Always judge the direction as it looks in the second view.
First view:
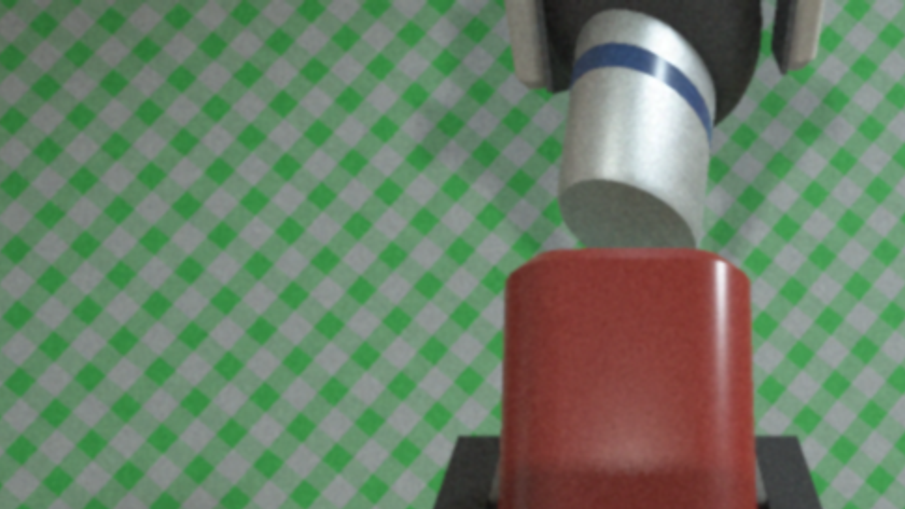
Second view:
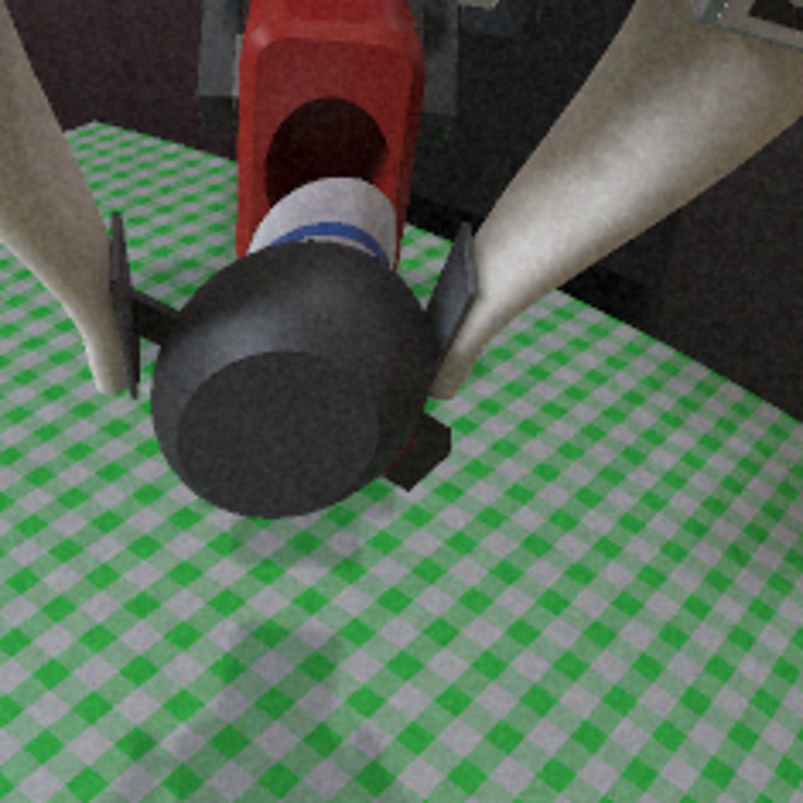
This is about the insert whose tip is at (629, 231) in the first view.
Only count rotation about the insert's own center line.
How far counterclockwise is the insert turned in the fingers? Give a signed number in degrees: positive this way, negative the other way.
-27.4

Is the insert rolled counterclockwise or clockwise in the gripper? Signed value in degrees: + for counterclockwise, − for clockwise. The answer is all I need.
-27.4

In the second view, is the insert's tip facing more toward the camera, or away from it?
Away
